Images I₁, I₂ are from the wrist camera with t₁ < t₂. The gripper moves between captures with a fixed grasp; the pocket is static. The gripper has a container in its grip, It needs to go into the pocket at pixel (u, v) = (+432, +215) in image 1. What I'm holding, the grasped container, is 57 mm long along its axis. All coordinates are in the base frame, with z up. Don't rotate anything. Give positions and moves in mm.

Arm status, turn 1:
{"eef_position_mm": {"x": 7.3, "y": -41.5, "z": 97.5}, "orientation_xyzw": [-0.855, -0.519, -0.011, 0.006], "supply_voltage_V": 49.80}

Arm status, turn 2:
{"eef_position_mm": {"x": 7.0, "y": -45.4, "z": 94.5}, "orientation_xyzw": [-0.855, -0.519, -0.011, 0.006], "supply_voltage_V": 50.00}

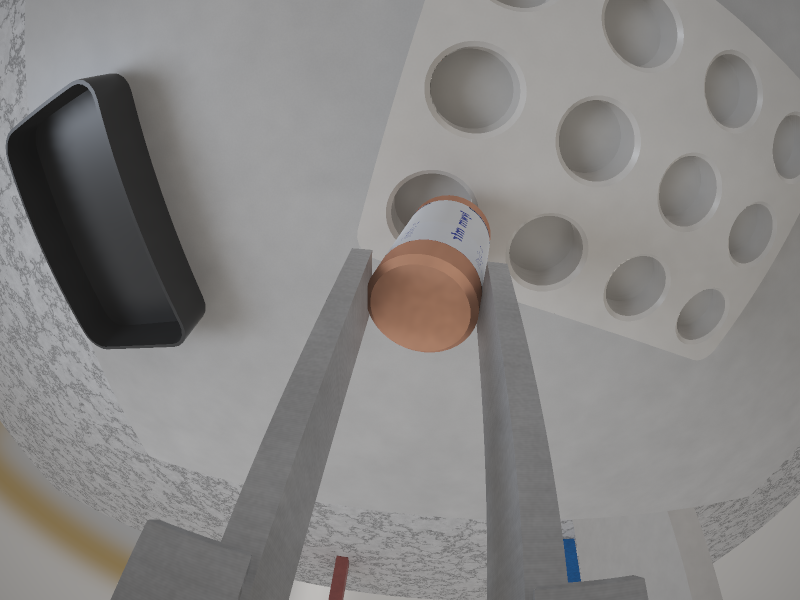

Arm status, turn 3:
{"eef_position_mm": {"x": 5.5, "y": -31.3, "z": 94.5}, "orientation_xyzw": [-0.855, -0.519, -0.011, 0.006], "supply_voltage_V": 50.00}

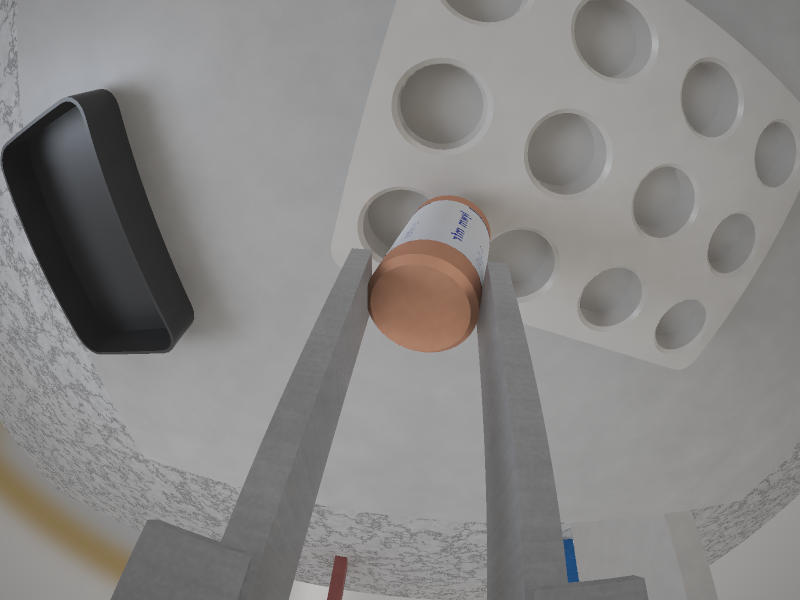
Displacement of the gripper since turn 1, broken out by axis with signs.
{"x": -1.8, "y": 10.2, "z": -3.0}
